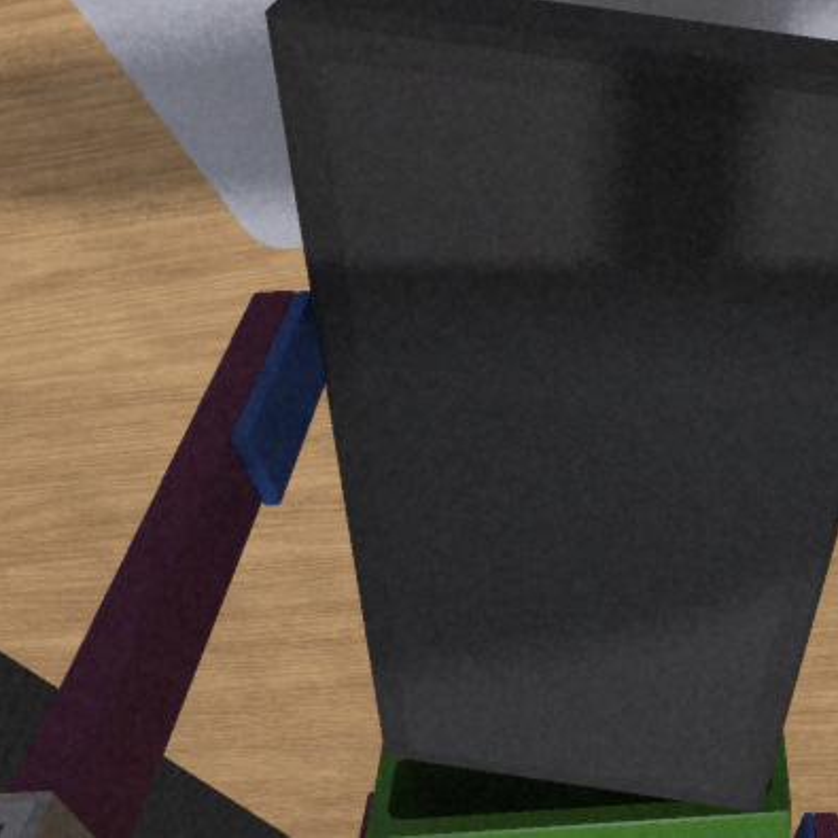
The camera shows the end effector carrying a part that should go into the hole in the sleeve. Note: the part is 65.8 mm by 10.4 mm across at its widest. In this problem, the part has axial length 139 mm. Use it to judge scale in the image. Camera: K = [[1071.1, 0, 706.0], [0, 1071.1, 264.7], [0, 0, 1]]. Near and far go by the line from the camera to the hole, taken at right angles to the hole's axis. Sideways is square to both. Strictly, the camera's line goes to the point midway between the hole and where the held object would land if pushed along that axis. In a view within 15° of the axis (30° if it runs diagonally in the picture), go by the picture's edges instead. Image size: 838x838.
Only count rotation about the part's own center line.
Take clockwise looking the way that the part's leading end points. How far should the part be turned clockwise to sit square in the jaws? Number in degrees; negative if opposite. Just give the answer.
-7

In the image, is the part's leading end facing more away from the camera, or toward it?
Away
